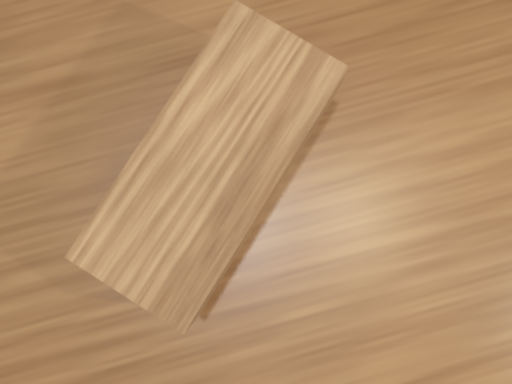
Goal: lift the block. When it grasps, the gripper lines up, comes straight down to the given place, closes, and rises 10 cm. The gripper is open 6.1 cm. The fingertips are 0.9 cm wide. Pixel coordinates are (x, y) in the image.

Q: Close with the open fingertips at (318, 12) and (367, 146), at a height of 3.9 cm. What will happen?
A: It slips out as the fingers close.
